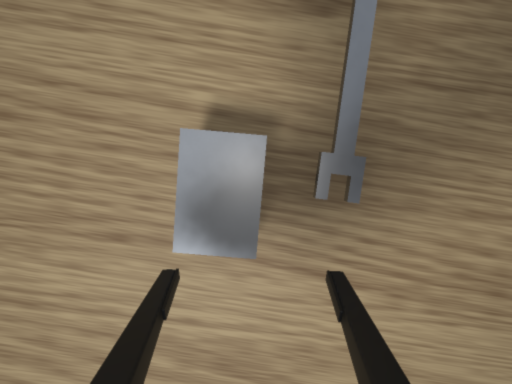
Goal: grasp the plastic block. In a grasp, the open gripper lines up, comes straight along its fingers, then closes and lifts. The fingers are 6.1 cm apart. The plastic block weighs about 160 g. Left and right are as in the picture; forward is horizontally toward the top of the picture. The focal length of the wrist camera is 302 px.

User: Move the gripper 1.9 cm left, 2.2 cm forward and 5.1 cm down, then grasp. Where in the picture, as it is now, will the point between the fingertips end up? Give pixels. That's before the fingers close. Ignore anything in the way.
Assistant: (220, 205)

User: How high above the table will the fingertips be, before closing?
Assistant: 4.7 cm

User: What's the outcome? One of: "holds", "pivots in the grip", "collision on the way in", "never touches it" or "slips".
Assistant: holds

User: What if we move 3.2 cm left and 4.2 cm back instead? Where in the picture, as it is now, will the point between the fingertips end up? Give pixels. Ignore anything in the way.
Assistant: (178, 369)

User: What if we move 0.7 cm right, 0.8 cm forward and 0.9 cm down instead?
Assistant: (269, 250)
